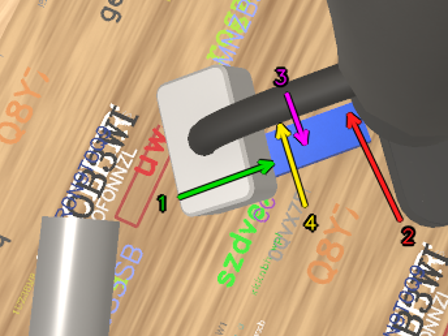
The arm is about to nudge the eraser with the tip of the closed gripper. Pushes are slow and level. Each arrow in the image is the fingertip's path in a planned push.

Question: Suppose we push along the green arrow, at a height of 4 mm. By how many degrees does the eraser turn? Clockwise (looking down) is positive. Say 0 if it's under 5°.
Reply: 0
